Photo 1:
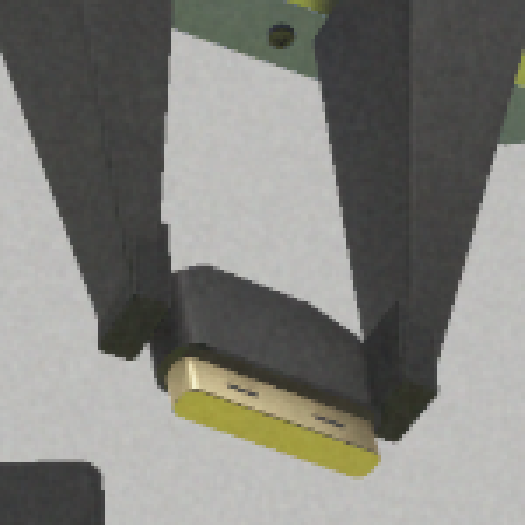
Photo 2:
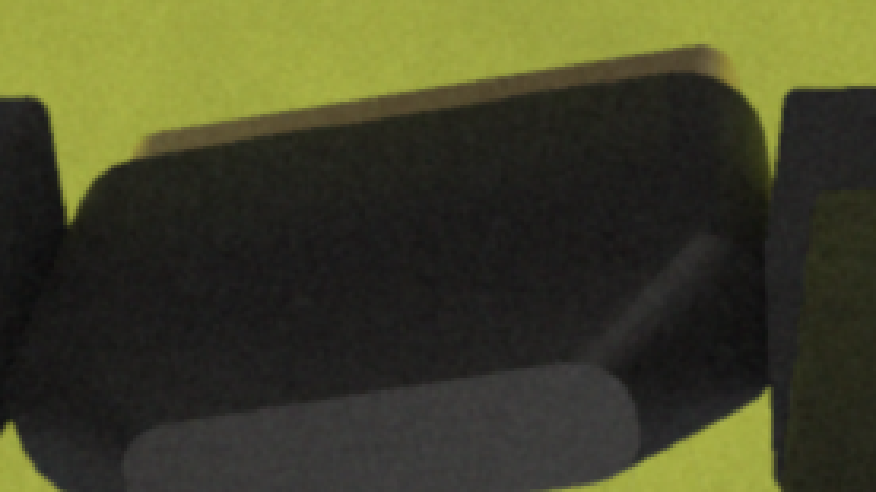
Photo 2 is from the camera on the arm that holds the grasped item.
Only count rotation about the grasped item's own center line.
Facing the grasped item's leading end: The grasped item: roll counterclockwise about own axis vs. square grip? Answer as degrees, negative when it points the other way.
-7
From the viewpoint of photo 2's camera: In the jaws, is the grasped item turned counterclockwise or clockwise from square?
counterclockwise
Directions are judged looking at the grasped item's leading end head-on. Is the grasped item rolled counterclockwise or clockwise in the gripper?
clockwise
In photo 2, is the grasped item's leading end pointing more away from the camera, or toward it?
away
